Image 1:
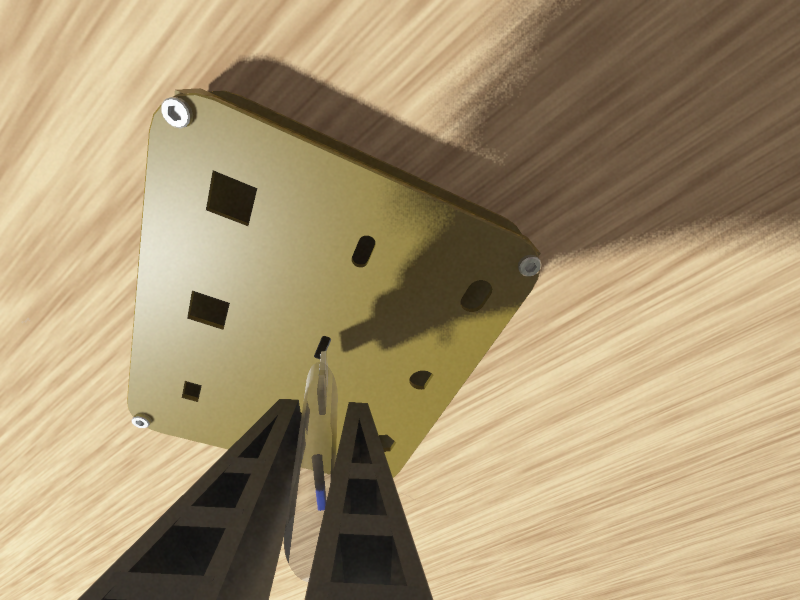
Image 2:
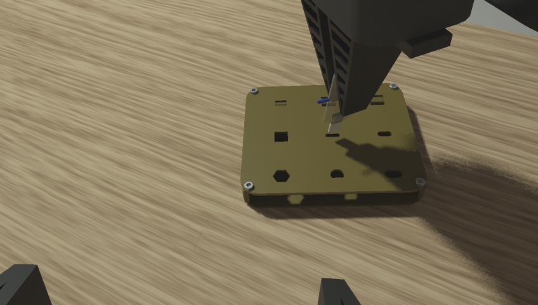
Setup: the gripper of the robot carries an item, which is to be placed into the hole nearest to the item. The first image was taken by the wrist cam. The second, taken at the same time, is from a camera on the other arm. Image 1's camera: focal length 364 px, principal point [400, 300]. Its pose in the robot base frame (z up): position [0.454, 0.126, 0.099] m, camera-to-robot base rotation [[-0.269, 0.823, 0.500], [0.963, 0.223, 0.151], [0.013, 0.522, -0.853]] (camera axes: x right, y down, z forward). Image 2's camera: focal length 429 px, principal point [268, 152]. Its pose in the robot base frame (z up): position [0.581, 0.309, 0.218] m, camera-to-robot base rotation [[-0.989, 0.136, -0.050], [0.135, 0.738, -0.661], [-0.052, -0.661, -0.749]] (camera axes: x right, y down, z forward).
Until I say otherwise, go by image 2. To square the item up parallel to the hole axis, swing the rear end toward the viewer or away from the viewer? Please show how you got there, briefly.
Tip at [333, 130]
10 mm back along its center line: [336, 120]
If it were straight, that would be at [334, 119]
The difference has a component of 0.7 px toward the viewer
At about 1.13 px/mm, that's 0.7 / 1.13 = 0.6 mm
Its rear end leans asin(0.6 / 10) = 3° that way, so its tip points away from the viewer
So: away

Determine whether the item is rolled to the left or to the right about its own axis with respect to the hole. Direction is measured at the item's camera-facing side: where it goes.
right

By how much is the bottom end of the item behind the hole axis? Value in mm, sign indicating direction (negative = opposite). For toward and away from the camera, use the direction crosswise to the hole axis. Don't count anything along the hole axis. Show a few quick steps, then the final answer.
Image 2: tip at [333, 130], hole at [332, 135]
Image 1: tip at [324, 362], hole at [322, 347]
Let g be the gap along the axis, d the offset away from image 2's camera, and s the offset to the right in image 2
s ≈ 0.5 mm
In image 2 it looks 2.9 mm out along the axis: 0.69 g + 0.72 d = 2.9
In image 1 it looks 1.6 mm across the axis (right is positive): -0.97 d + 0.25 s = 1.6
Solving: g = 5.8 mm, d = -1.5 mm
So: -1.5

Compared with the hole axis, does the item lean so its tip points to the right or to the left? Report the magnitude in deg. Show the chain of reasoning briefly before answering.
Tip at [333, 130]
10 mm back along its center line: [336, 120]
If it were straight, that would be at [334, 119]
The difference has a component of 2.0 px to the right
At about 1.64 px/mm, that's 2.0 / 1.64 = 1.2 mm
Its rear end leans asin(1.2 / 10) = 7° that way, so its tip points to the left
So: left, 7°
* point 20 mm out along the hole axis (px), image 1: [308, 399]
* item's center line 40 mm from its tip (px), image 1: [313, 494]
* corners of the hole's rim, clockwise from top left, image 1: [323, 335], [331, 338], [321, 359], [314, 357]
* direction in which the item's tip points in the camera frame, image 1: [-0.13, -0.46, 0.88]
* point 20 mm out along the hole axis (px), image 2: [334, 112]
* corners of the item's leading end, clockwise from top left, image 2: [327, 131], [338, 128], [339, 130], [328, 133]
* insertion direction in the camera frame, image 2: [0.05, 0.66, 0.75]
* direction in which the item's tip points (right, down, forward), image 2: [-0.06, 0.60, 0.80]
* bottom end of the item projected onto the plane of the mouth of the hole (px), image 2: [333, 137]
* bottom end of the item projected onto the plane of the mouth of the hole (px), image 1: [328, 348]
